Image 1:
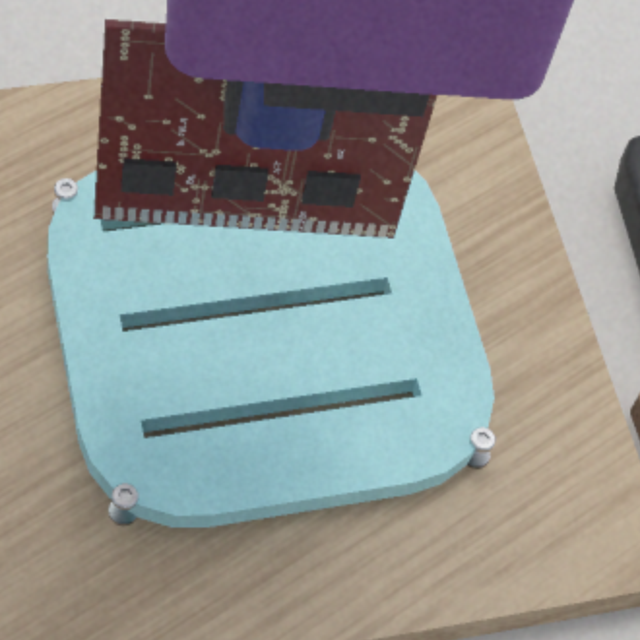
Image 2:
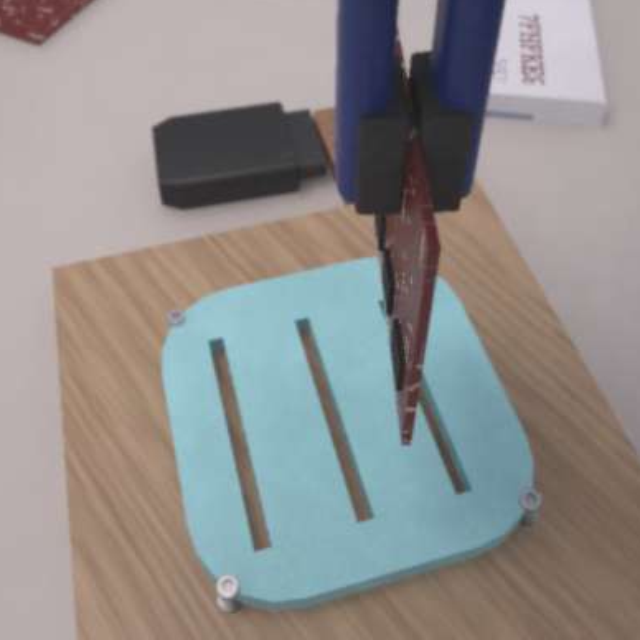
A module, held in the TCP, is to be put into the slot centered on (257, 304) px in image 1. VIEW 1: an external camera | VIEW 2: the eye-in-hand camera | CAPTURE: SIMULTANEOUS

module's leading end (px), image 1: (244, 225)
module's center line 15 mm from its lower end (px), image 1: (253, 173)
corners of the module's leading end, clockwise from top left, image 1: (96, 211), (390, 230), (390, 238), (96, 219)
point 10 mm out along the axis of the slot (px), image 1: (263, 275)
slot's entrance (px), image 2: (330, 410)
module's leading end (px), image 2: (390, 320)
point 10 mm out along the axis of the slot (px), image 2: (331, 386)
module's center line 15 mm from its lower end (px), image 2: (395, 268)
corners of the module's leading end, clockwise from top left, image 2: (373, 222), (381, 222), (410, 442), (400, 443)
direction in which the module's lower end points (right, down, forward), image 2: [0.01, 0.73, 0.69]
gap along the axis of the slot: 42 mm
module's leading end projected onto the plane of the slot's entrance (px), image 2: (379, 434)
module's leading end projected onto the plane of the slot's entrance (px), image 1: (221, 351)
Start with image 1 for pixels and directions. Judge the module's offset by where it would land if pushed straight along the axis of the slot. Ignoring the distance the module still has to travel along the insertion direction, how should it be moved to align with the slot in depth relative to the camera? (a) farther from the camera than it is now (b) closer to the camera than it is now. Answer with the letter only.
a
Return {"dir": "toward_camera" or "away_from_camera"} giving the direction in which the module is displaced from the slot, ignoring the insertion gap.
{"dir": "toward_camera"}
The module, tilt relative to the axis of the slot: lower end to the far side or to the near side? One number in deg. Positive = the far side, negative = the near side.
0
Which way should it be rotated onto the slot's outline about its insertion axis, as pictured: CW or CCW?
CCW
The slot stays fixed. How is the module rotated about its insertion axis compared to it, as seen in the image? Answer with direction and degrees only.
clockwise 13 degrees
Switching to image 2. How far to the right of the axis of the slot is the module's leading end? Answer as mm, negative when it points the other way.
11
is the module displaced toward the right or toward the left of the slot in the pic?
toward the right
